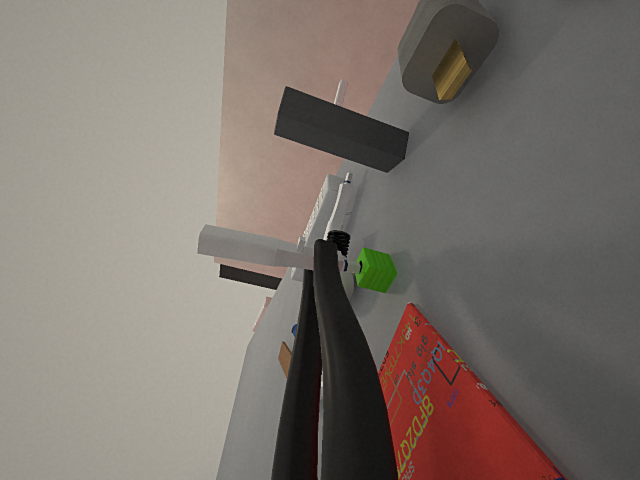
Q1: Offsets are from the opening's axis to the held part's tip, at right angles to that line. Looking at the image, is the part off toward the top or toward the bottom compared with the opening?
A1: It's off toward the bottom of the image.

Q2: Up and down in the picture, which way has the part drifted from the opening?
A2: Down

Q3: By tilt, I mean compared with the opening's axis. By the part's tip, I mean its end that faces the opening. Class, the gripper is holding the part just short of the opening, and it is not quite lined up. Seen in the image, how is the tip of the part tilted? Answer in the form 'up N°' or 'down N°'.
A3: up 4°
